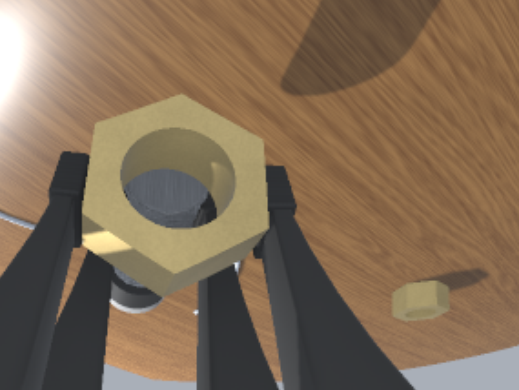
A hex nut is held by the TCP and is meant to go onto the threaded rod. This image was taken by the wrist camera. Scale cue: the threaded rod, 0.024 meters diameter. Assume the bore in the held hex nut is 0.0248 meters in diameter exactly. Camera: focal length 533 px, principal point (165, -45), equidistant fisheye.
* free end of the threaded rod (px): (168, 171)
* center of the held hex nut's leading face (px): (167, 212)
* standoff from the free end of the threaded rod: 2 mm
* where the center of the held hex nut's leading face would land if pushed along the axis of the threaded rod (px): (166, 215)
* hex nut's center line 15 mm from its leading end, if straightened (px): (175, 188)
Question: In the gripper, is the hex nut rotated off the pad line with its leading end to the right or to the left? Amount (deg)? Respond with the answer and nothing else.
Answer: 3 degrees left
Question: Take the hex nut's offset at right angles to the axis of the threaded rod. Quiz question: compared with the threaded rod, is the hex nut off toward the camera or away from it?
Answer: Toward it
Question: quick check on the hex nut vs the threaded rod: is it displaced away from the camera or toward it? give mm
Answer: toward the camera, 12 mm
